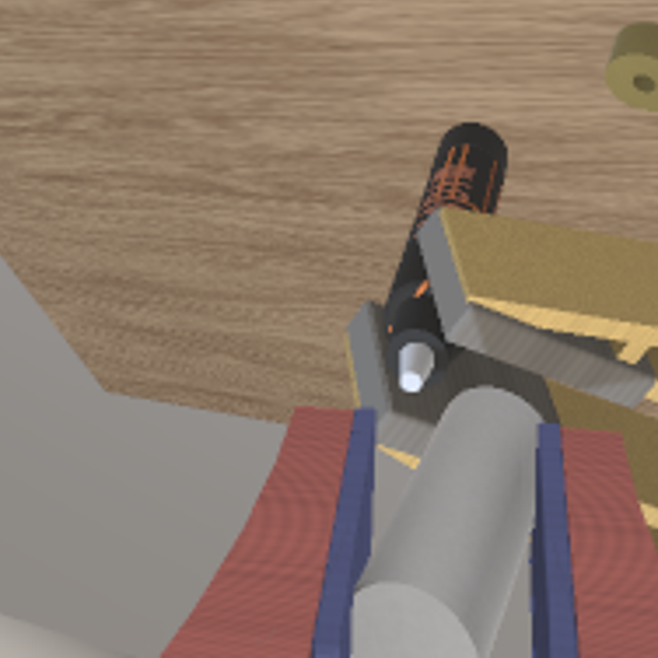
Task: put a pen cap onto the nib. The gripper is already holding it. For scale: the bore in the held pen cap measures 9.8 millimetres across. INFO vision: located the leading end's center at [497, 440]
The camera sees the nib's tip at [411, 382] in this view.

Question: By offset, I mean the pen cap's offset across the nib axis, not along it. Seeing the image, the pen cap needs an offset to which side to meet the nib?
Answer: The left
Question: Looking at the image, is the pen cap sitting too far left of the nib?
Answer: No
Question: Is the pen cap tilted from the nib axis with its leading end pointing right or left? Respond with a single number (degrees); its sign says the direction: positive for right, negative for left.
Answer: +9.9
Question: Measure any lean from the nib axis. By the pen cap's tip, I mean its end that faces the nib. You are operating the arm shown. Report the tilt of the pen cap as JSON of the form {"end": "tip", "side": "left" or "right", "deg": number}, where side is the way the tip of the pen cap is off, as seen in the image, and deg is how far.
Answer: {"end": "tip", "side": "right", "deg": 9.9}
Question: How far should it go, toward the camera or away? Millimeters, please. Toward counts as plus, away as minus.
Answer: -3.3 mm
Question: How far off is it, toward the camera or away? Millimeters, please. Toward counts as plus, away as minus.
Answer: +3.3 mm
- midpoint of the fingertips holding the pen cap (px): [453, 483]
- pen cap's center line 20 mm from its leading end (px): [444, 567]
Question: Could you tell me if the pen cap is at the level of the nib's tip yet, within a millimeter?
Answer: no
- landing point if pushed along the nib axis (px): [505, 384]
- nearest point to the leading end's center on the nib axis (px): [395, 438]
